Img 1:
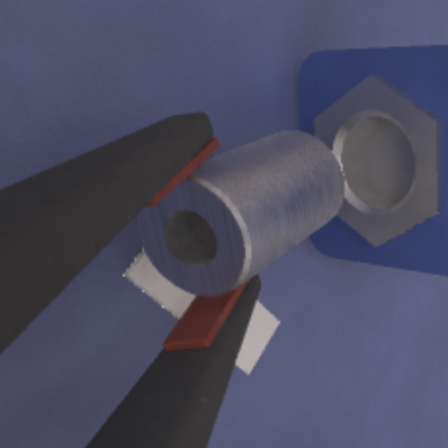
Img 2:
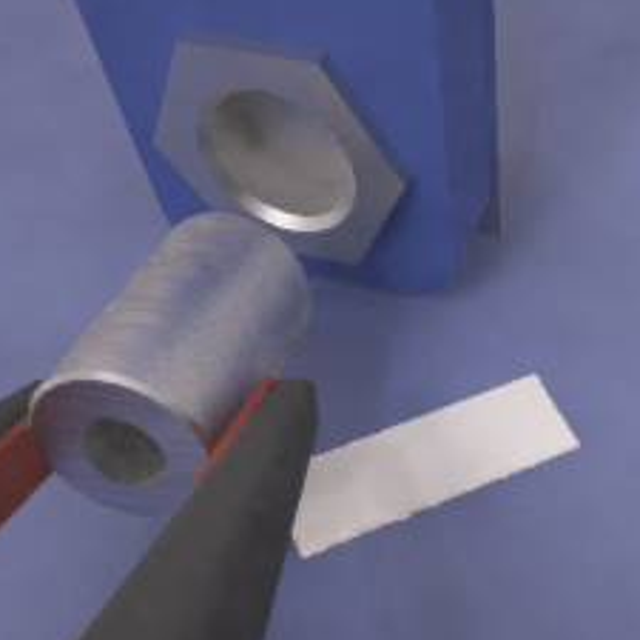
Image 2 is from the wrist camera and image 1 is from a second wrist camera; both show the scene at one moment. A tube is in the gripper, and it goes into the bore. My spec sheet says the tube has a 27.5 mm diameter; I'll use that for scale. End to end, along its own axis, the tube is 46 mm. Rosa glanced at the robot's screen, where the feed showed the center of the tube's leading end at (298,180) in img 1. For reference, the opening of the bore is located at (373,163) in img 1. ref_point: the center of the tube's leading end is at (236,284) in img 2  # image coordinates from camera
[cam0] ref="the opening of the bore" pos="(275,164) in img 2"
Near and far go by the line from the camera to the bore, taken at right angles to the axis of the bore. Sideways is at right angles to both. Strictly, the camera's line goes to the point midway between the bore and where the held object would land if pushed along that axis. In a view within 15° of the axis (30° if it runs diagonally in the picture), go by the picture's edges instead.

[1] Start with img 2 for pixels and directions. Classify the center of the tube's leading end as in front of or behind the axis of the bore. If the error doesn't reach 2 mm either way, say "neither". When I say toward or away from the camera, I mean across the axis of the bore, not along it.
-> Behind
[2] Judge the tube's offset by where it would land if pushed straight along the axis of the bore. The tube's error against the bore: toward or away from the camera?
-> Away
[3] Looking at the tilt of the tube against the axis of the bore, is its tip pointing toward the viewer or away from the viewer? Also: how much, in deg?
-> Away, 15.5 degrees
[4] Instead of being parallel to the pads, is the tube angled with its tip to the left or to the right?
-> Right
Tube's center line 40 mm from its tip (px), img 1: (207,229)
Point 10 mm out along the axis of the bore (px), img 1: (352,167)
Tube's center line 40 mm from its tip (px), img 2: (140,426)
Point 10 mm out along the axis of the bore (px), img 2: (253,198)
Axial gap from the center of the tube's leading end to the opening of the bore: 26.1 mm
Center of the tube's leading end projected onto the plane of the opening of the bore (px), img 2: (293,191)
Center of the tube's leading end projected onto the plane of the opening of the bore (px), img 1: (357,170)
